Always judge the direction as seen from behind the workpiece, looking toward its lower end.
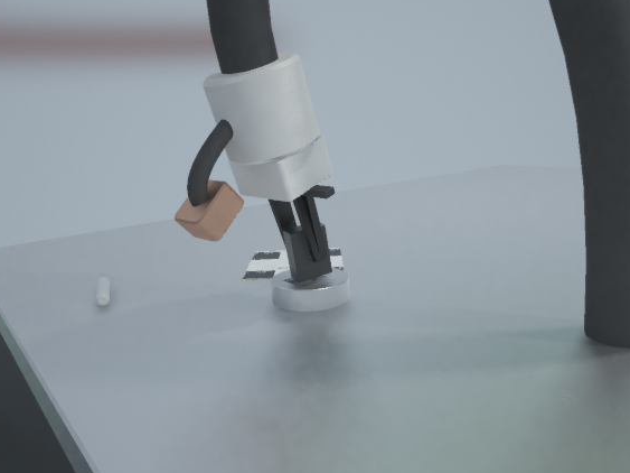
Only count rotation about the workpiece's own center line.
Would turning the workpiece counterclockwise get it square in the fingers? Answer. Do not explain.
Yes
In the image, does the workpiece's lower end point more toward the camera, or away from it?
Away
